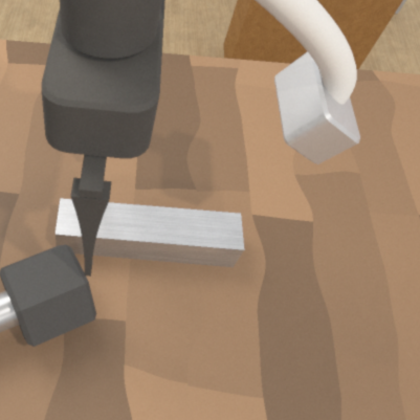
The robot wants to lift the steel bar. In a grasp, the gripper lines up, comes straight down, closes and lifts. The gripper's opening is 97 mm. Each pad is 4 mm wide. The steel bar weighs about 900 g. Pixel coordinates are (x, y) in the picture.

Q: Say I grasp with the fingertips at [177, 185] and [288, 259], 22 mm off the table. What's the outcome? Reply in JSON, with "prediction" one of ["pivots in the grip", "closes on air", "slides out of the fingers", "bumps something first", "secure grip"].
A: {"prediction": "slides out of the fingers"}
